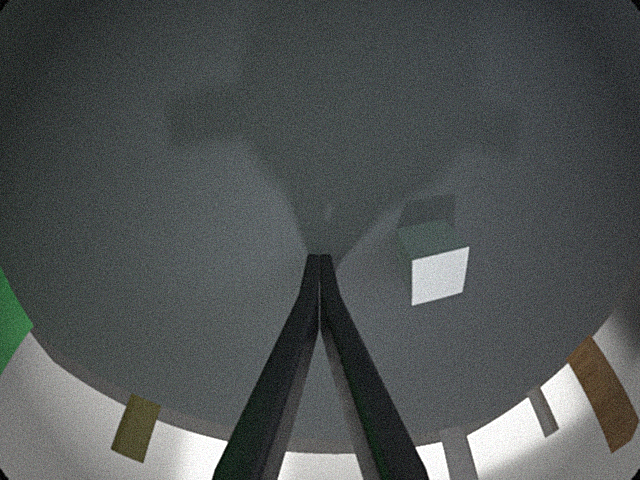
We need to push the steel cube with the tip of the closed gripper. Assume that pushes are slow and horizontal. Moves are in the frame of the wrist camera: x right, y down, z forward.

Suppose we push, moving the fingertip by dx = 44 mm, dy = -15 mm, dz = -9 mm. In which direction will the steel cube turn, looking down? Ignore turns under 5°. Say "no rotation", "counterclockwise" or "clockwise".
clockwise
